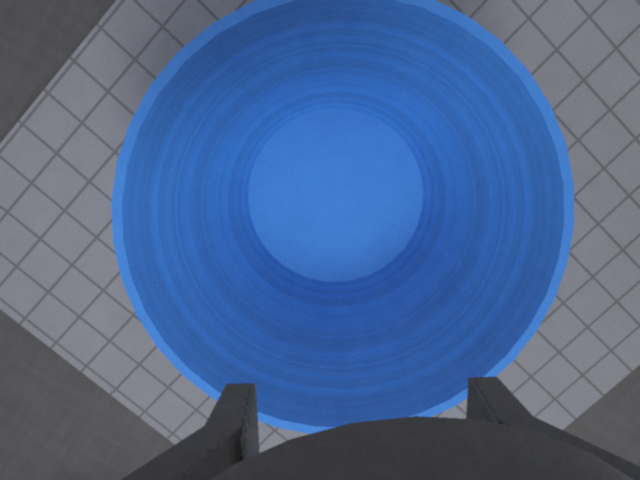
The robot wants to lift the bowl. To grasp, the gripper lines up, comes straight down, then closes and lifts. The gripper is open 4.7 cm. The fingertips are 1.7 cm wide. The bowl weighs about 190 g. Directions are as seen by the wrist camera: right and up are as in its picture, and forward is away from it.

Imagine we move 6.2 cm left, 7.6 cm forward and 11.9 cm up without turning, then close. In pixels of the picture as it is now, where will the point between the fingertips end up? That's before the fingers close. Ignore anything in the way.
[176, 22]

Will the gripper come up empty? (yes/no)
yes

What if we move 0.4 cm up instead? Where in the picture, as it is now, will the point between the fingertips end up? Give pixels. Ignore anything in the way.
[362, 396]

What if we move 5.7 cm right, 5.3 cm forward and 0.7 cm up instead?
[526, 340]

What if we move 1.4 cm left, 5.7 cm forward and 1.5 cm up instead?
[305, 314]

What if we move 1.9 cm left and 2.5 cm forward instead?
[286, 384]

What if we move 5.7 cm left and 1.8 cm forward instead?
[136, 393]

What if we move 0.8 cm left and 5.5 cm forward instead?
[324, 361]
